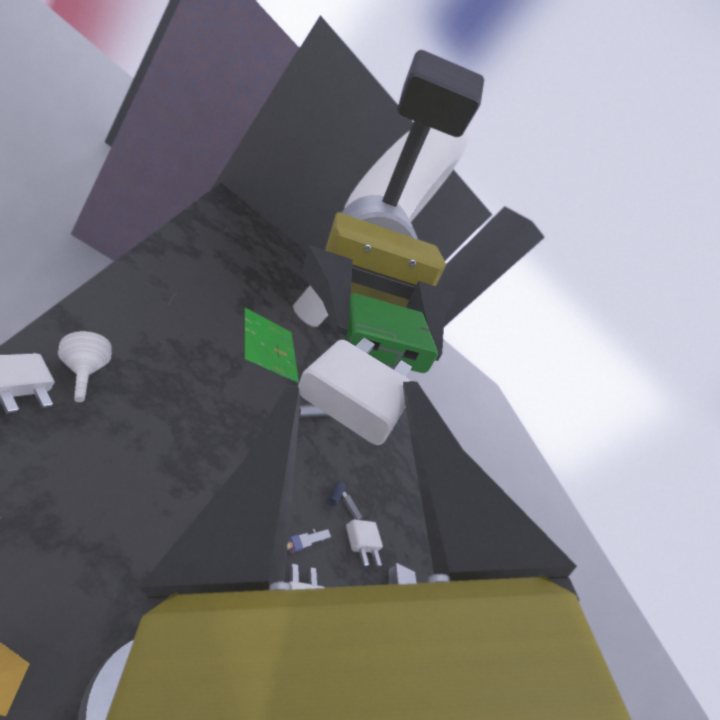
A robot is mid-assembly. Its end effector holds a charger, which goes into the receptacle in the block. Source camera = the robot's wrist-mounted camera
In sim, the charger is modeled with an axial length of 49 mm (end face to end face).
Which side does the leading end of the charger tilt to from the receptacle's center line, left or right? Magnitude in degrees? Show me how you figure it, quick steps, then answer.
Leading end at (386, 354)
30 mm back along its center line: (361, 384)
If it were straight, that would be at (394, 394)
The difference has a component of 29.8 px left
At about 2.25 px/mm, that's 29.8 / 2.25 = 13.2 mm
Its back end leans asin(13.2 / 30) = 26° that way, so its leading end points right
Answer: Right, 26°
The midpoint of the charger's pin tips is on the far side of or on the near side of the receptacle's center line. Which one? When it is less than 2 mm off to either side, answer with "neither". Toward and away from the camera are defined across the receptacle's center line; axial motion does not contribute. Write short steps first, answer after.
Leading end at (386, 354), receptacle at (391, 350)
Gap along the axis ≈ 6.8 mm
Pushed straight in, it lands at (385, 346)
Its miss has a component of 4.7 px to the near side
Scale that way ≈ 1.55 px/mm
Offset = 4.7 / 1.55 = 3.0 mm
Answer: Near side
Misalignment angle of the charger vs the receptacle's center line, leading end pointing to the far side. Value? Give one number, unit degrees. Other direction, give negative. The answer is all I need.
+13
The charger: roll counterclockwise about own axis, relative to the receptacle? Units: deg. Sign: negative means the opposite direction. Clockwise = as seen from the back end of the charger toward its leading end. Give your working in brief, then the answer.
Across its leading end, its midline runs from (363, 340) to (410, 369)
Matched to the receptacle, that would run from (362, 340) to (410, 368)
So it's rolled about 2° clockwise
Answer: -2
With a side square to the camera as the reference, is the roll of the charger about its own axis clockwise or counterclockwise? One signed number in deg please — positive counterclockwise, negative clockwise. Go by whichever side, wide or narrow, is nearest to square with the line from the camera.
+10
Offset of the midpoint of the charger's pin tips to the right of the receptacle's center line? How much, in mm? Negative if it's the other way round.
-3.0
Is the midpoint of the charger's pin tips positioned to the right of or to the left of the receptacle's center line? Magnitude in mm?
Left, 3.0 mm
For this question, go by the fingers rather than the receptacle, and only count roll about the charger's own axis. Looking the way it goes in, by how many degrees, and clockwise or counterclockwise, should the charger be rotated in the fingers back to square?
It should be rotated 23° counterclockwise back to square.
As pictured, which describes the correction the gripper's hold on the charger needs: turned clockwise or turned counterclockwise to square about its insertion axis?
It needs to be turned counterclockwise.
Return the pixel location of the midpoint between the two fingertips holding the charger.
(351, 387)
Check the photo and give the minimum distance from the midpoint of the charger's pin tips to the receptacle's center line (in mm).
4.2 mm
